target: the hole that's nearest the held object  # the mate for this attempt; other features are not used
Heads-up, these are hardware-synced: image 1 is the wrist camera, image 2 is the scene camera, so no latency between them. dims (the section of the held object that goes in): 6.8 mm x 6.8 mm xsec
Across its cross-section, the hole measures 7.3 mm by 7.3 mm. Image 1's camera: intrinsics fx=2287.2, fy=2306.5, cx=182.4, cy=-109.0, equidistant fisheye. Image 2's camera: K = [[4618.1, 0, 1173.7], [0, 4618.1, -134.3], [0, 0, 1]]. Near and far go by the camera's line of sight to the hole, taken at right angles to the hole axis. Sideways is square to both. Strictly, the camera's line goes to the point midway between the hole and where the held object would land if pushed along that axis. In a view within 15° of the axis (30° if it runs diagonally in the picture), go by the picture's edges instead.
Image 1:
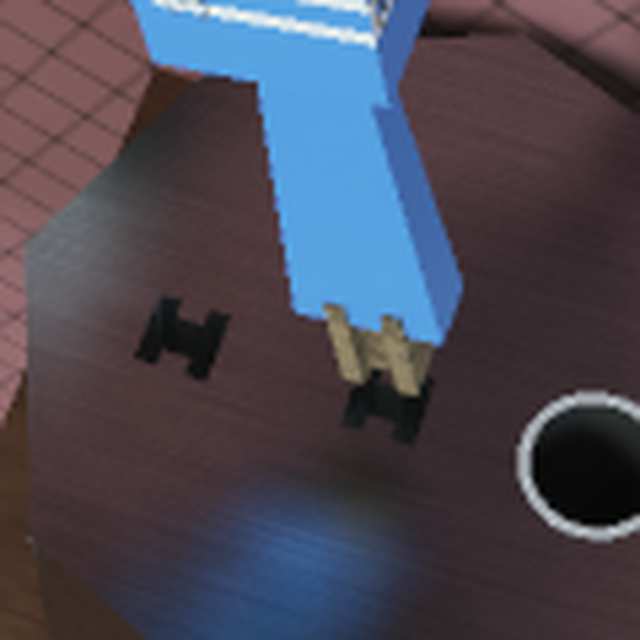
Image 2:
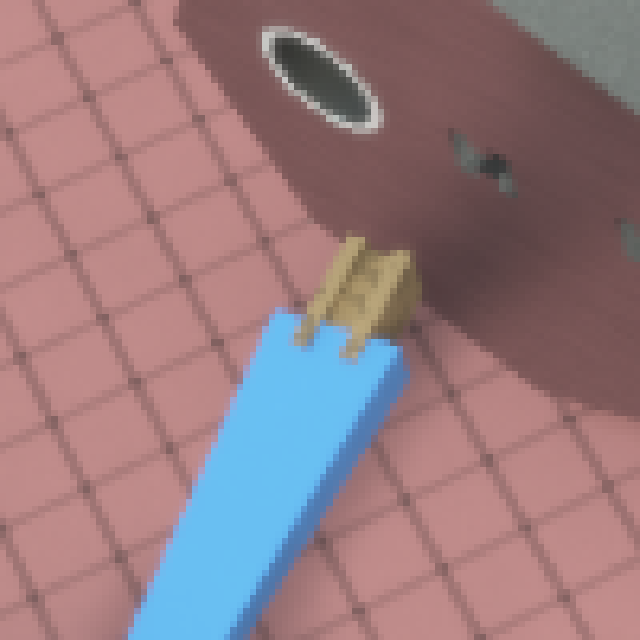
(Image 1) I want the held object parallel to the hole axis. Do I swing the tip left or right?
Left
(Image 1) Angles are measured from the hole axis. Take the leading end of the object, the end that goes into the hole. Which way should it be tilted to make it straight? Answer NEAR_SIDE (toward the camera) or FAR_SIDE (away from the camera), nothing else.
FAR_SIDE
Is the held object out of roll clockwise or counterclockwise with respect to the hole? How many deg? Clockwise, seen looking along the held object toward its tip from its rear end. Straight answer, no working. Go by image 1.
Clockwise, 1 degree
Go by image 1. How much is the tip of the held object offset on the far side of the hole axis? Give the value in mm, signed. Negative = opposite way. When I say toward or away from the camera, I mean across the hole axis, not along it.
-2.2
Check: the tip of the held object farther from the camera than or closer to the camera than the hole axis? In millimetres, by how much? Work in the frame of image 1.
Closer, 2.2 mm
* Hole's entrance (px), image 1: (387, 402)
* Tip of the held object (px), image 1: (393, 355)
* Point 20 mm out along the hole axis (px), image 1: (404, 308)
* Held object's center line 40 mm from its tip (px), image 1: (326, 88)
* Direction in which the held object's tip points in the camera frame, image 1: [0.20, 0.65, 0.74]
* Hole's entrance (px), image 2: (483, 164)
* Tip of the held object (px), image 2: (386, 261)
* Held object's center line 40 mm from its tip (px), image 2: (197, 614)
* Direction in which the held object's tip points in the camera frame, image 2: [0.34, -0.76, 0.55]
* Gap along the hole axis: 14.8 mm
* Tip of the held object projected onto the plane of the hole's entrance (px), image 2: (479, 151)
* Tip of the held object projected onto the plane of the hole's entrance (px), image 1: (381, 422)
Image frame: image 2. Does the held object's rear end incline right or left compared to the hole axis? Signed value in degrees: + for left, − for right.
-11
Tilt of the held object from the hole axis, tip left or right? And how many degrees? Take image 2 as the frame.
Left, 11 degrees
